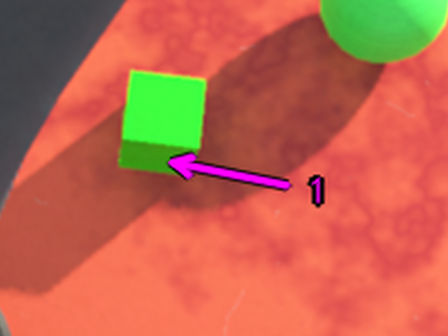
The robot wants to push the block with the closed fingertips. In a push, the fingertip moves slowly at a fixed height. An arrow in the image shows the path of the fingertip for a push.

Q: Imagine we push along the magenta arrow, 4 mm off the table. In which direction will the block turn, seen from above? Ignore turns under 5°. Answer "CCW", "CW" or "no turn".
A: CW
